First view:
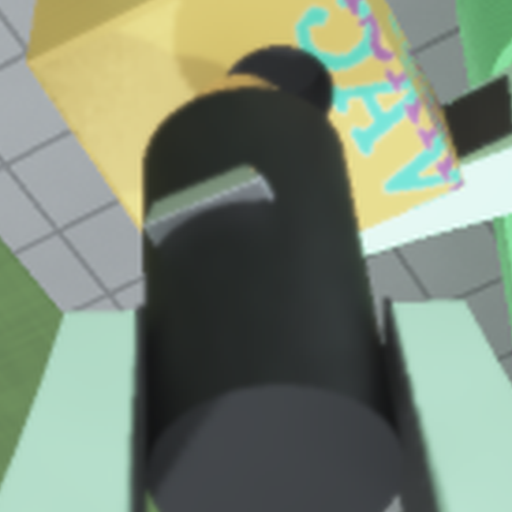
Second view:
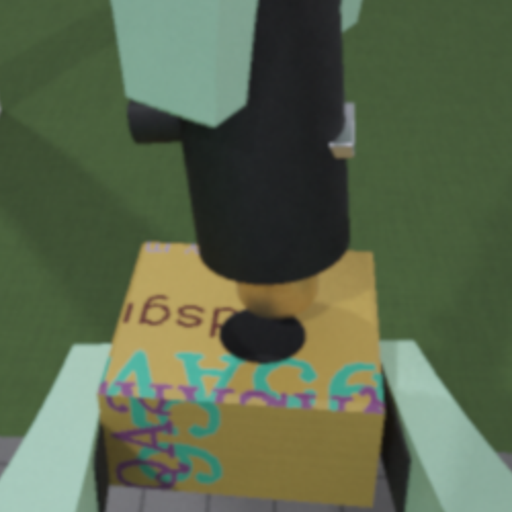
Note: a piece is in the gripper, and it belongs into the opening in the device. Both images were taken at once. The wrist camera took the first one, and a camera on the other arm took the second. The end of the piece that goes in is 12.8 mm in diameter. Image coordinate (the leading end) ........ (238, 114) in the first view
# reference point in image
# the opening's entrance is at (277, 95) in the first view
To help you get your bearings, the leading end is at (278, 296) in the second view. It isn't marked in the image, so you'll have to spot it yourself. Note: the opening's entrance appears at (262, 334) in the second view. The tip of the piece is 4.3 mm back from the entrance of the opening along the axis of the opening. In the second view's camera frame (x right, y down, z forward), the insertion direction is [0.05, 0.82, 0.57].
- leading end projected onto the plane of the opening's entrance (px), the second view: (278, 317)
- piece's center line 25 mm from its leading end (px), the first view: (252, 258)
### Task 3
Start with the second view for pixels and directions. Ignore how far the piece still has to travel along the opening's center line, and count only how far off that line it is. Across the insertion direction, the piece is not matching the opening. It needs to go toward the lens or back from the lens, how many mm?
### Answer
Toward the lens, 4.2 mm.
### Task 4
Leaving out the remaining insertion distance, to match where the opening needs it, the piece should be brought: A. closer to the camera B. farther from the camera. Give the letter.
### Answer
A
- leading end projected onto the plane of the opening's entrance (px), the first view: (236, 96)
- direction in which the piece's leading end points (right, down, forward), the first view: [0.00, -0.59, 0.81]
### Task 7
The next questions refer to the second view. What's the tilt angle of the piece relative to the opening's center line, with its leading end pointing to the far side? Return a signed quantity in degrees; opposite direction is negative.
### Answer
-2
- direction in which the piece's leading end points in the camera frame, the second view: [0.14, 0.84, 0.53]
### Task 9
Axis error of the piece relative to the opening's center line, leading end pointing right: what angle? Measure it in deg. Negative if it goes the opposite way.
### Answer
6
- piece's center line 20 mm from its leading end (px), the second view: (267, 184)
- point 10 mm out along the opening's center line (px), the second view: (262, 283)
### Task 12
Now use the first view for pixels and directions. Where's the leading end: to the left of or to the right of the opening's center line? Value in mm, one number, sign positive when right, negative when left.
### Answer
-4.9
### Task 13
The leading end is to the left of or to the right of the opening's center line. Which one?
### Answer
left
